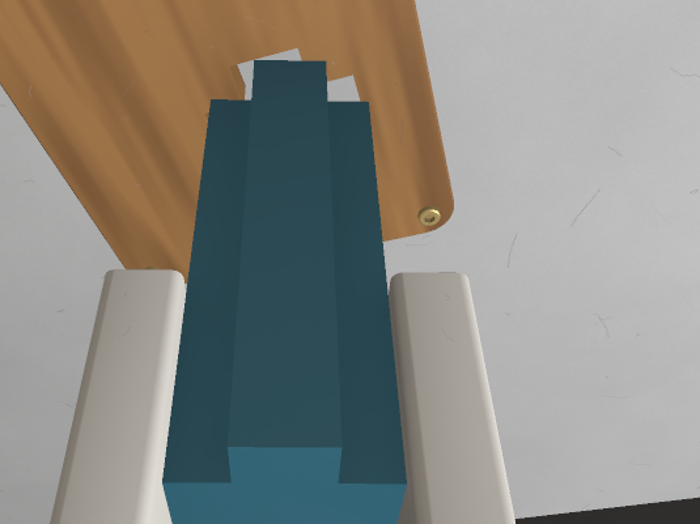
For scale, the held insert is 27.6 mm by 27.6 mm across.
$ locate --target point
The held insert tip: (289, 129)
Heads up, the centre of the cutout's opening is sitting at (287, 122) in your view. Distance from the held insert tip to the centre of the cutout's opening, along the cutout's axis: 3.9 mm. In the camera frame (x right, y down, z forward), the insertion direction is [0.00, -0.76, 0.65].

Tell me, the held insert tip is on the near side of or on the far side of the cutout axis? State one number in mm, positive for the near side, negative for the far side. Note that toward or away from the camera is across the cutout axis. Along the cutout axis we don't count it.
1.4

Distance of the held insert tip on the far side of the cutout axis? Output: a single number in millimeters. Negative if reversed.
-1.4

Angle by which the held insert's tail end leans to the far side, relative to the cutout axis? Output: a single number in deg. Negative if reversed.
0

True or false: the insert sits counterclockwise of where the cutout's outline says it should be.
False.

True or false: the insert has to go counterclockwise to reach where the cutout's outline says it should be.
True.

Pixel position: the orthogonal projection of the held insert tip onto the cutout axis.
(287, 135)

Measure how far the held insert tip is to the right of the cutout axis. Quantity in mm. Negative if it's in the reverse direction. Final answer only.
0.4

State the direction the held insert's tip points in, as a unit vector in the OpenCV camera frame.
[0.00, -0.76, 0.65]

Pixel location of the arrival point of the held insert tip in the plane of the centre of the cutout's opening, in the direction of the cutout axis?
(289, 116)
